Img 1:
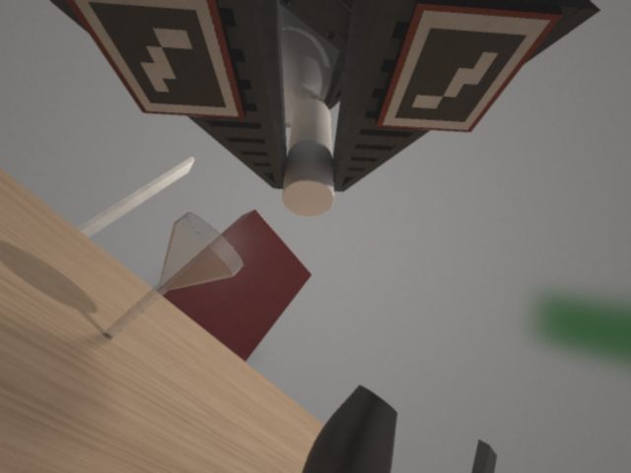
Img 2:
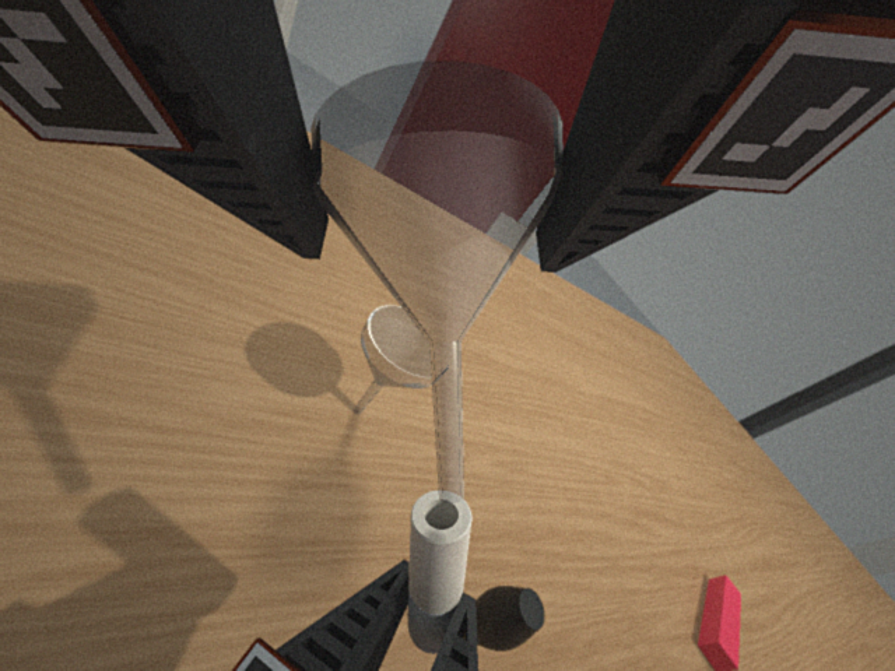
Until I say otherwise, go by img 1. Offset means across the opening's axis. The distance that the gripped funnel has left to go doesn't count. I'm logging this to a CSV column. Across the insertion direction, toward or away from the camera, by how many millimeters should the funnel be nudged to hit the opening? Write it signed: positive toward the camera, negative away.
-1.0
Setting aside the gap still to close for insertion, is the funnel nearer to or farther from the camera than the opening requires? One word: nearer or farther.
nearer
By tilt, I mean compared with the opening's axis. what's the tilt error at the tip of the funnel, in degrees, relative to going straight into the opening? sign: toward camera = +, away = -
+16°
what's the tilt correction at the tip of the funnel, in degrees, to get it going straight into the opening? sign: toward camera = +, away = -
-16°
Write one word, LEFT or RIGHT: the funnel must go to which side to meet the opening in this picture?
LEFT
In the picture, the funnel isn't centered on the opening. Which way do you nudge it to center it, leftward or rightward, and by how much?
Leftward, 2.7 mm
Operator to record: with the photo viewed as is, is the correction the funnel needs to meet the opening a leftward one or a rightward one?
Leftward
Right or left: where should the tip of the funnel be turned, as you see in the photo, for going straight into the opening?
left
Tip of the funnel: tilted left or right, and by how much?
Right by 14°
